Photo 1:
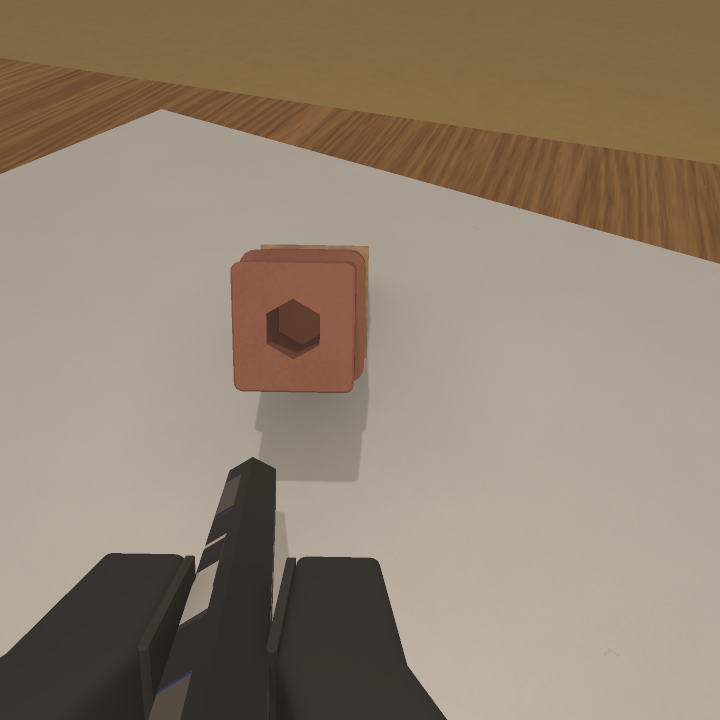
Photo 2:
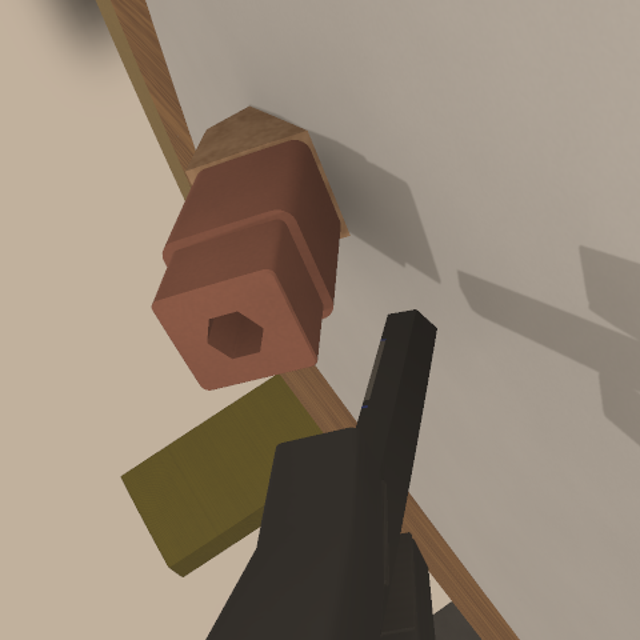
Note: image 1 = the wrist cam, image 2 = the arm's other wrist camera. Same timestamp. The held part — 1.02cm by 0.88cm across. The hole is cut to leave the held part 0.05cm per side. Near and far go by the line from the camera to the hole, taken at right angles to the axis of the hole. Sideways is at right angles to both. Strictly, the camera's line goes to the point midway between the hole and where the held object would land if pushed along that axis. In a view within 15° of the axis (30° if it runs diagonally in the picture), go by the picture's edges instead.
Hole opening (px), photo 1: (293, 329)
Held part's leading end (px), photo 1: (253, 482)
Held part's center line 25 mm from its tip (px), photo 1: (244, 534)
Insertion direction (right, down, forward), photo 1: [0.00, -0.21, 0.98]
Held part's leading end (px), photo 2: (409, 333)
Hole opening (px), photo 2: (234, 335)
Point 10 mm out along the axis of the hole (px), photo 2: (225, 373)
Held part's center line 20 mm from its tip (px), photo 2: (392, 405)
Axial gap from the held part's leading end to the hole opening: 0.0011 m
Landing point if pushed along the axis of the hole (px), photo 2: (408, 329)
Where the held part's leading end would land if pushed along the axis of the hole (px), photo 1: (254, 480)
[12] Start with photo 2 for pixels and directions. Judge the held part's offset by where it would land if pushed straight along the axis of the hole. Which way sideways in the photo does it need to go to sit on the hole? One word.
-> left
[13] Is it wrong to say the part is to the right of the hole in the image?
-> No
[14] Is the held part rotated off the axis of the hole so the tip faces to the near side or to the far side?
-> Far side
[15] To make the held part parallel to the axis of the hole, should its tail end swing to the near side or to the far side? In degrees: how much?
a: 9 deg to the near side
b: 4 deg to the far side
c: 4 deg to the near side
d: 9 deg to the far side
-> b
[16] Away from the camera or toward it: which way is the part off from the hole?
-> toward
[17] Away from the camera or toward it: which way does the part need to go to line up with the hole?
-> away
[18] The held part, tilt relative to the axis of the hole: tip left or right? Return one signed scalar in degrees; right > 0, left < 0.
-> 9
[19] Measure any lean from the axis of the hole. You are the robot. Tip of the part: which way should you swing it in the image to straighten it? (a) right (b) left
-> b
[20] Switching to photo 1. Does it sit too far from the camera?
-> Yes.
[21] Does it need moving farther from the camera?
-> No.
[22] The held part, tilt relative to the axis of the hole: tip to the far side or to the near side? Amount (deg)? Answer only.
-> 10 deg to the far side
